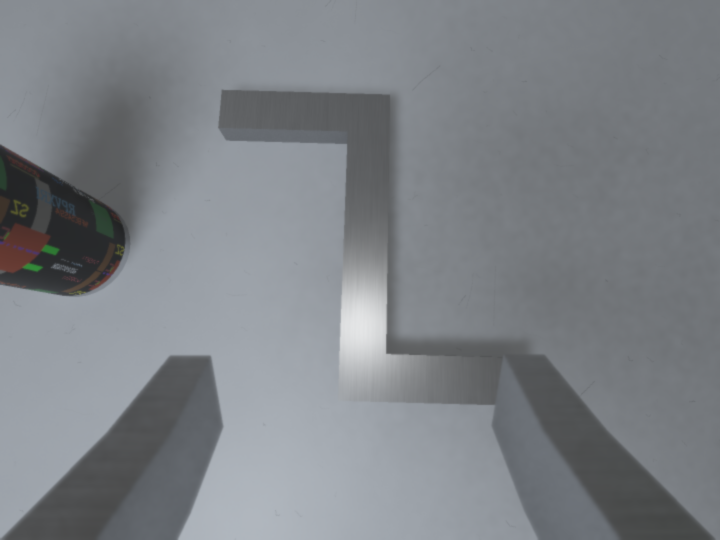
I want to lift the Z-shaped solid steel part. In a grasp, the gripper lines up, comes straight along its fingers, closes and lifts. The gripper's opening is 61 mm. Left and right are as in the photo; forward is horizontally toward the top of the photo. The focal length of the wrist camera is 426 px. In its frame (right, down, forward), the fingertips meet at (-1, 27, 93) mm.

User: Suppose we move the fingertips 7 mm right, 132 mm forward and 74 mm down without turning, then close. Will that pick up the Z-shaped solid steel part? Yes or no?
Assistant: No

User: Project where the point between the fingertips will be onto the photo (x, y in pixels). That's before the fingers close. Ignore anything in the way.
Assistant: (372, 67)
